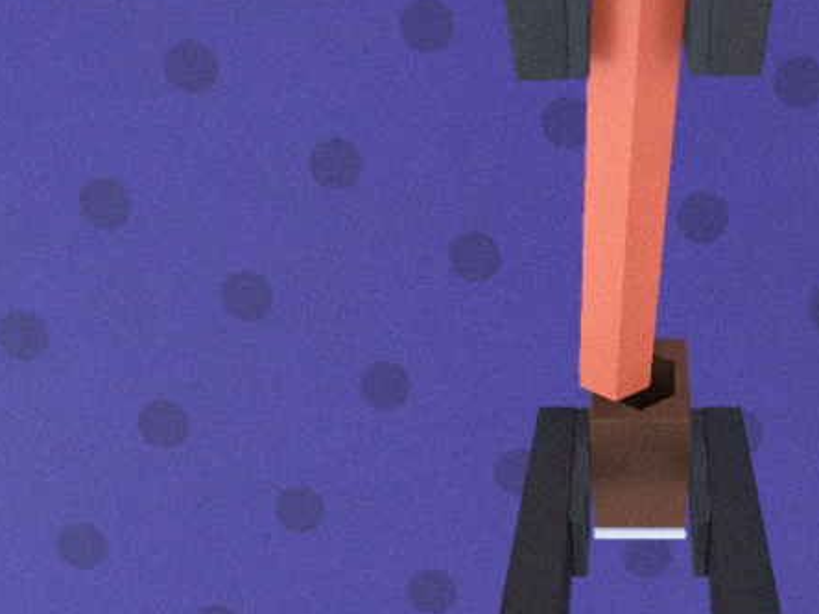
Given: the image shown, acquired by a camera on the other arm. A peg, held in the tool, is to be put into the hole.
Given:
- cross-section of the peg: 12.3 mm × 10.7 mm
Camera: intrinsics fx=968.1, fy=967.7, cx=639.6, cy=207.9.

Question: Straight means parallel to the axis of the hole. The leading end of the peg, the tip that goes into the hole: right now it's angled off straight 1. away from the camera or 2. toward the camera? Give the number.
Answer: 2
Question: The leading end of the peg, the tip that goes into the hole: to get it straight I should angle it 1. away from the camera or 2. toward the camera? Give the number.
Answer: 1
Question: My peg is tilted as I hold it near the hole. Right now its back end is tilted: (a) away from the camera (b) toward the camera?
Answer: a
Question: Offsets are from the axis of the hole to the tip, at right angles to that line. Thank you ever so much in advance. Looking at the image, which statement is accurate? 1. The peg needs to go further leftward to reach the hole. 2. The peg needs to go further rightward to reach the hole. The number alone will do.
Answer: 2
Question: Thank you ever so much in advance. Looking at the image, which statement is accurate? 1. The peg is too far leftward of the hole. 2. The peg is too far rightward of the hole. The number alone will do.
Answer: 1
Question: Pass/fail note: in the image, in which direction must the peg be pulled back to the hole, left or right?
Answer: Right
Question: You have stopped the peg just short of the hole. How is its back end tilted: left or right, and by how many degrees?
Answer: Right, 3.3°
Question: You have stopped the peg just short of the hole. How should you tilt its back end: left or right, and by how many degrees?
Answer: Left, 3.3°
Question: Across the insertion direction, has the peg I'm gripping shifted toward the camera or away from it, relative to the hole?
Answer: It has shifted toward the camera.
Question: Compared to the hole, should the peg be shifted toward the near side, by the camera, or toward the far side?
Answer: Toward the far side, 1 mm.
